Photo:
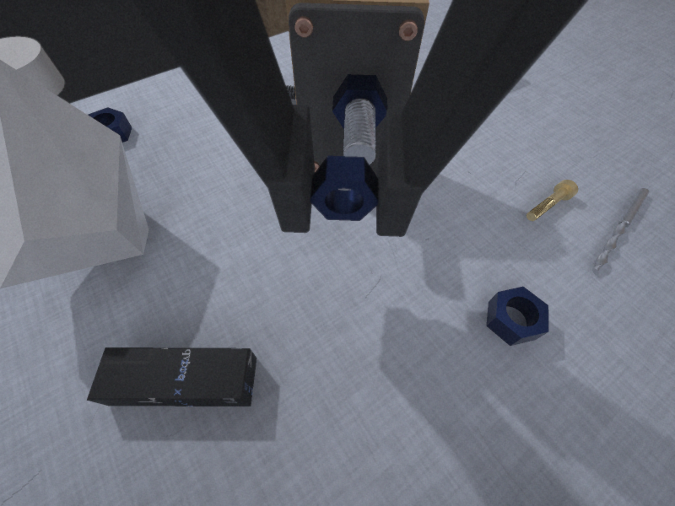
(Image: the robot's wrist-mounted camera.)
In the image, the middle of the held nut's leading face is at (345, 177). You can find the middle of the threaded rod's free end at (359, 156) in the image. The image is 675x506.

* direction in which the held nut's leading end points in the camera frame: [0.04, -0.85, 0.52]
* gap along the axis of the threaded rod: 15 mm
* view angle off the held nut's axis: 46°
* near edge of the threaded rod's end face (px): (360, 143)
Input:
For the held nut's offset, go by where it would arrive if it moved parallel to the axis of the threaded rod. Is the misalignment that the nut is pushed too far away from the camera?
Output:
No
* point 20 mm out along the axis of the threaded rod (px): (359, 199)
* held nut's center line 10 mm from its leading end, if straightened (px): (344, 201)
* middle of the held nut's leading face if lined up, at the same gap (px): (359, 187)
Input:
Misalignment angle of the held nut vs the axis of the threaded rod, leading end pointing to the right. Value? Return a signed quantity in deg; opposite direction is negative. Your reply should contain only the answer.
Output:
0
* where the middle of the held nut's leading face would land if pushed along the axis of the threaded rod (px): (346, 146)
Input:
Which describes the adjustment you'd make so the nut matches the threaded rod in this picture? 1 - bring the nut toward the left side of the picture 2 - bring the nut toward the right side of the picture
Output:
2
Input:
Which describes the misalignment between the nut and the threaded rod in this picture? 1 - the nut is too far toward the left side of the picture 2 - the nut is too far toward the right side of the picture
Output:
1
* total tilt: 0°
